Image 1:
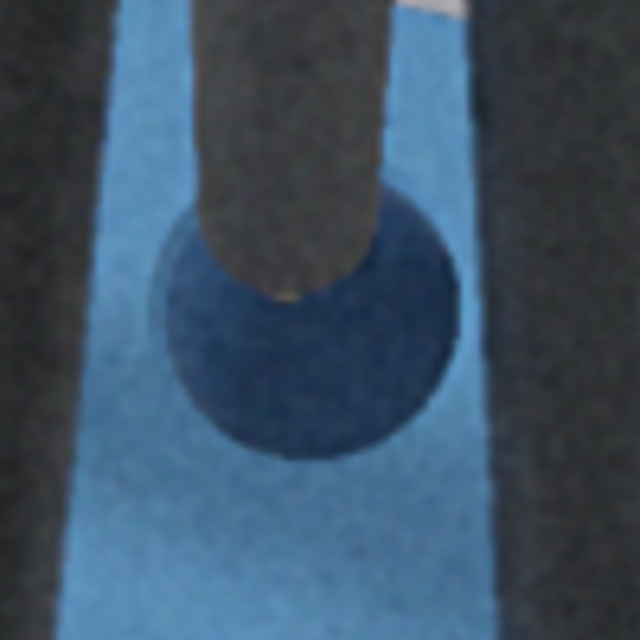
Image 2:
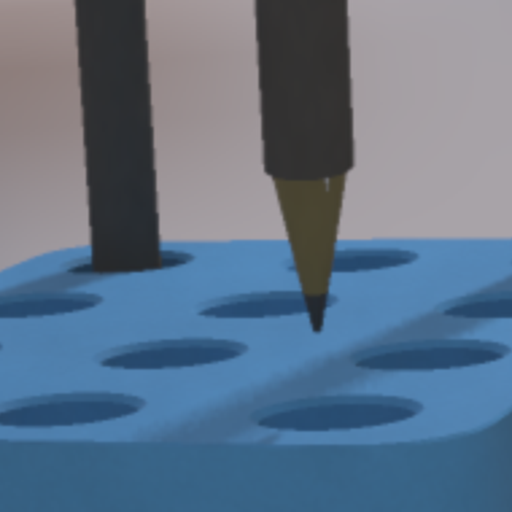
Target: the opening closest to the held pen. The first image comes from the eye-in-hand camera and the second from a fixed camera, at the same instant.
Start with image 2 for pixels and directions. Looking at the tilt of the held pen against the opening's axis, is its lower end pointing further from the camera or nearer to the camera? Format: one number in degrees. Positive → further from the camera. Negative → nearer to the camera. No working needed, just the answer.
10

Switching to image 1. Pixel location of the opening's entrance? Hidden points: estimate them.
[310, 308]

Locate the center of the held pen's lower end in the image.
[285, 296]

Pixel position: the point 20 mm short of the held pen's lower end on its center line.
[288, 171]

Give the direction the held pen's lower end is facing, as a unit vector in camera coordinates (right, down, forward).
[0.02, 0.41, 0.91]

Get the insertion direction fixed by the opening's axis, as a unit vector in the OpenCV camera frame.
[0.19, 0.39, 0.90]

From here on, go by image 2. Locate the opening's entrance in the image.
[336, 412]

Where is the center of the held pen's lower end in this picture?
[317, 331]

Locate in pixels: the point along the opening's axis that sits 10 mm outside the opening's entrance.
[330, 299]

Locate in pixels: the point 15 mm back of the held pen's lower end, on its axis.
[309, 165]

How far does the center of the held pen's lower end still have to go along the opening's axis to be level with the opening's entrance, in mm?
7.3 mm

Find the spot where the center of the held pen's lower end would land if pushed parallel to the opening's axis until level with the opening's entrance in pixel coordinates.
[321, 413]

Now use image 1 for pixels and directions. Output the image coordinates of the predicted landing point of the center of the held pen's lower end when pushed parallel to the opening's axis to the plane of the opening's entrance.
[311, 335]

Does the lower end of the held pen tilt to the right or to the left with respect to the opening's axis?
Left
